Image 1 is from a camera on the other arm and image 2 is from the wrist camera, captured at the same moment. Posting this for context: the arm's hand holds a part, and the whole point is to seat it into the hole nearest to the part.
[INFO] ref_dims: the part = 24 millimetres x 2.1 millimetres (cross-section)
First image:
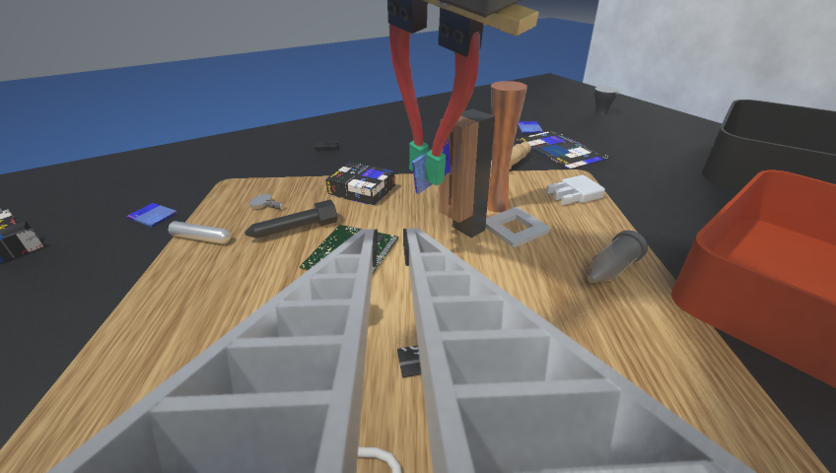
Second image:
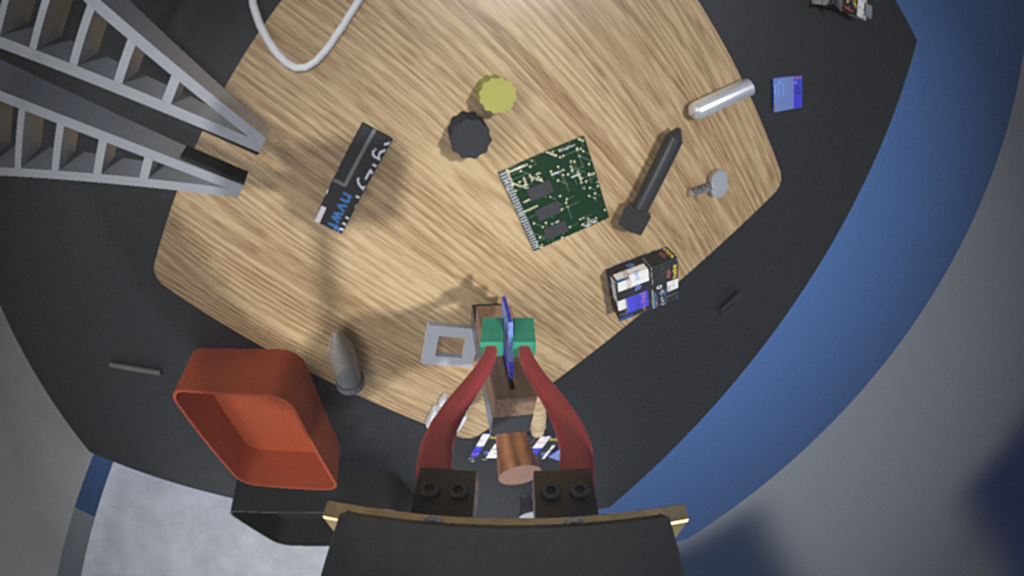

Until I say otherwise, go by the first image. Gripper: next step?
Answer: Tilt the part's tail end 10 deg up in the image, pivoting on its leading end. Twist it 3 deg counterclockwise, as seen from its tail end. Shift the part 2.4 mm up in the image and 1.7 mm towards the camera. Then slide it straight in.
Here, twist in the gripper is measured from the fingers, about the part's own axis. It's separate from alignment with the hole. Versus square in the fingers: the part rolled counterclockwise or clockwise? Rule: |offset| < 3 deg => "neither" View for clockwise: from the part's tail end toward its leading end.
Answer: Counterclockwise
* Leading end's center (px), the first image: [448, 155]
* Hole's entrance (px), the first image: [451, 150]
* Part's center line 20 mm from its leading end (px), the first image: [428, 169]
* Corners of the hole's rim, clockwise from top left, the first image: [450, 132], [452, 133], [451, 168], [449, 167]
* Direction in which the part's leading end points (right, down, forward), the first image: [0.69, -0.54, 0.49]
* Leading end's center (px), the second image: [508, 363]
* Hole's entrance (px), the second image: [508, 370]
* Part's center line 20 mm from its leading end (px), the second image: [507, 330]
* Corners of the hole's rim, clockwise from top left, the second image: [501, 353], [506, 352], [515, 388], [510, 389]
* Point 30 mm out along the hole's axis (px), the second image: [515, 324]
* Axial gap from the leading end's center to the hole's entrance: 1.9 mm
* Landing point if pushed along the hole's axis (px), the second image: [507, 365]
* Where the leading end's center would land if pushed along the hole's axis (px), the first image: [450, 154]
